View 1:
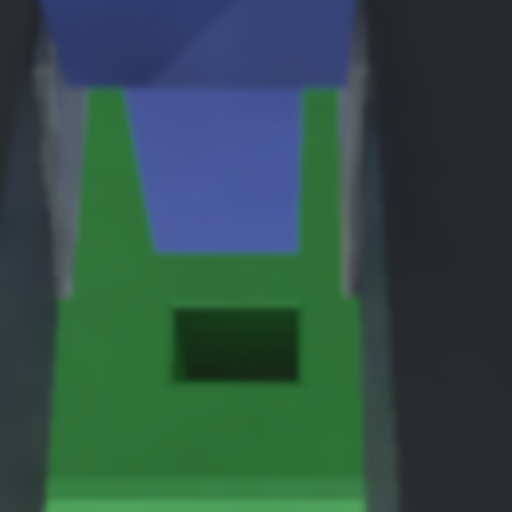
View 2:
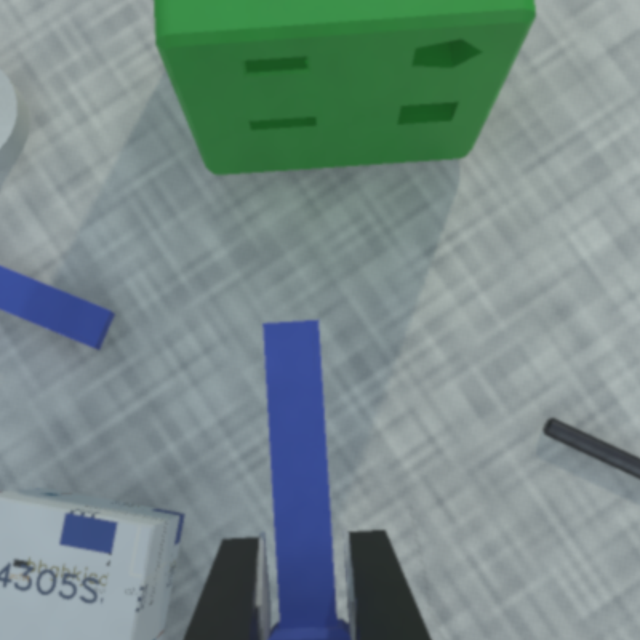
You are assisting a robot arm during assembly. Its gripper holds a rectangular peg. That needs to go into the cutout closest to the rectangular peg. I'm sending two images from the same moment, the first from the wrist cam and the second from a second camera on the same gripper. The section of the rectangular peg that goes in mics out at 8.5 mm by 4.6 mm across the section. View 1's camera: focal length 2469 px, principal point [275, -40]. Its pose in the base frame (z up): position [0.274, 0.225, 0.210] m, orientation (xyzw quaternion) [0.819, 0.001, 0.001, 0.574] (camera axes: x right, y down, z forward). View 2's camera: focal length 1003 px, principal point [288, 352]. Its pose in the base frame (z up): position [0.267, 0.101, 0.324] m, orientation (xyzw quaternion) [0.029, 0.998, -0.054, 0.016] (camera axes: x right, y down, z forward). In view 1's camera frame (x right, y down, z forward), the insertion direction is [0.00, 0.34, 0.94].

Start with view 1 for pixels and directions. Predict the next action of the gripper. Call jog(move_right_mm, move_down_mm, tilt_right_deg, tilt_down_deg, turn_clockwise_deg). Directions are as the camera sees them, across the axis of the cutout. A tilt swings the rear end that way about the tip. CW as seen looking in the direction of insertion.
jog(0.0, -0.2, 0, 0, 0)
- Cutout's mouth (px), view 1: [235, 342]
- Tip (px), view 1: [226, 215]
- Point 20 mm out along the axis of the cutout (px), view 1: [231, 285]
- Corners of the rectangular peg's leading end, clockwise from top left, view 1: [157, 178], [296, 178], [296, 253], [155, 252]
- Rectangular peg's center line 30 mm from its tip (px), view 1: [215, 66]
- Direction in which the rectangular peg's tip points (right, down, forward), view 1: [0.00, 0.34, 0.94]
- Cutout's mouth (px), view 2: [276, 66]
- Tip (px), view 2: [291, 323]
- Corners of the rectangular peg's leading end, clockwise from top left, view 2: [262, 323], [318, 319], [319, 323], [264, 327]
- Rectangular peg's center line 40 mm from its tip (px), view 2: [307, 591]
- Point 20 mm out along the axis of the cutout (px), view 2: [283, 191]
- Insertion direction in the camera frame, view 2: [-0.06, -0.99, 0.11]
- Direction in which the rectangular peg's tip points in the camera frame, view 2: [-0.06, -0.99, 0.11]
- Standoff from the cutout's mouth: 40.6 mm
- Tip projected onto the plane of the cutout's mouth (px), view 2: [275, 66]
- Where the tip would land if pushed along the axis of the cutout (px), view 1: [236, 345]
